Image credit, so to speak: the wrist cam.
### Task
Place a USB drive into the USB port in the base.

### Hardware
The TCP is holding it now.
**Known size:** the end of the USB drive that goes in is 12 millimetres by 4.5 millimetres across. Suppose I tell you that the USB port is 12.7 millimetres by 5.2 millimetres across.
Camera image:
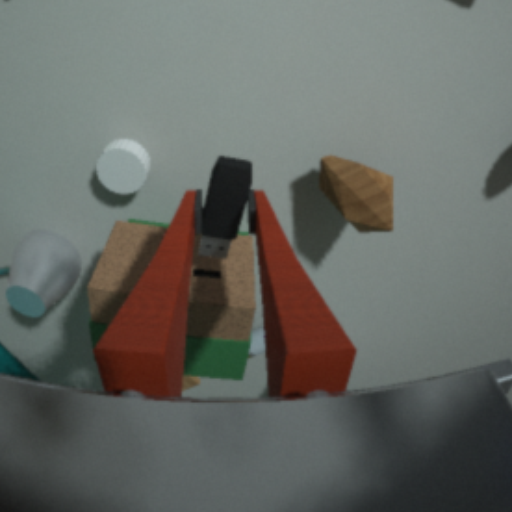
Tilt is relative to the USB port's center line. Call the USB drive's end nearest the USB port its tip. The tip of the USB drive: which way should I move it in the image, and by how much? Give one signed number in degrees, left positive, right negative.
-6°
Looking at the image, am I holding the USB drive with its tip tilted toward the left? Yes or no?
Yes
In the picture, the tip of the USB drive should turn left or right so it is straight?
right
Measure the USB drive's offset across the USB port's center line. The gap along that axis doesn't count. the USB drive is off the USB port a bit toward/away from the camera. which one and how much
toward, 2 mm
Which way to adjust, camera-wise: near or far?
Far.
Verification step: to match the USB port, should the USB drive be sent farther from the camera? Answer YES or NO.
YES
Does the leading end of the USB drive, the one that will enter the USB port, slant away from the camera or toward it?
away
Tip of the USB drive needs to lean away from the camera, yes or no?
No
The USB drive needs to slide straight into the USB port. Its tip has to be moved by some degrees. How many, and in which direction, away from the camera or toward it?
3 degrees, toward the camera.
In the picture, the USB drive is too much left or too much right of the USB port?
Too much right
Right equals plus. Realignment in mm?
-1 mm
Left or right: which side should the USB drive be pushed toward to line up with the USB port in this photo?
left
